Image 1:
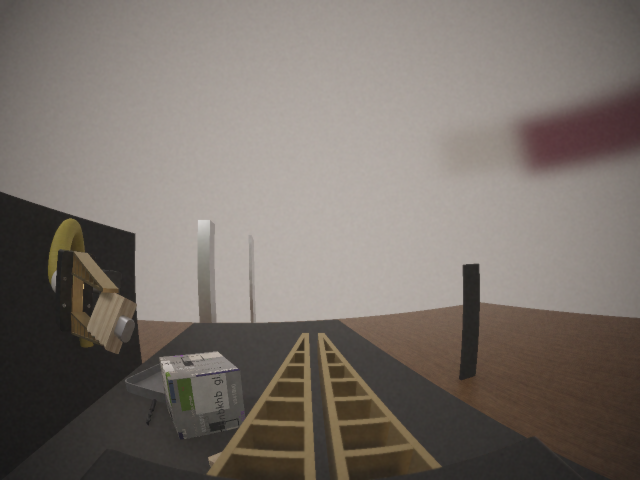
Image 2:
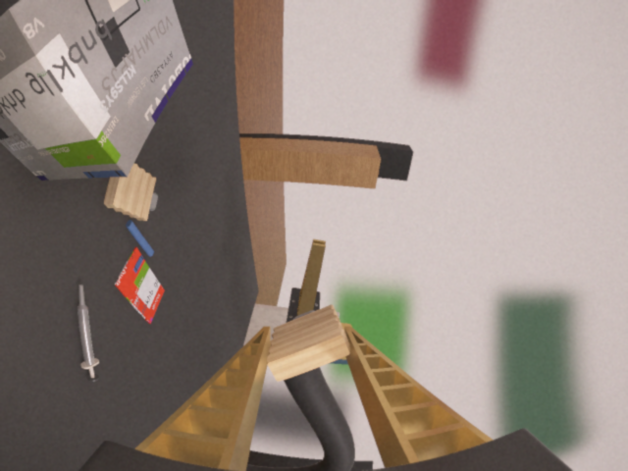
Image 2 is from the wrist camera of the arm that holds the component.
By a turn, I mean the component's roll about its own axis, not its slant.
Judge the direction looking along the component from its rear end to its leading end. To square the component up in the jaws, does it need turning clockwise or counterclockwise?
Clockwise
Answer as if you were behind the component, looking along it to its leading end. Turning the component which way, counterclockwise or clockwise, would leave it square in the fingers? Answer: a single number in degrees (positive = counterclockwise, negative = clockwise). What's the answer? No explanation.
-24
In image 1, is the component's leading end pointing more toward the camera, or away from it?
Toward
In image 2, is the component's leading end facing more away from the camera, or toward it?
Away
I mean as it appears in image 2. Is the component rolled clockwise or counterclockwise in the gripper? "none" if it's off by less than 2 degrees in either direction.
Counterclockwise
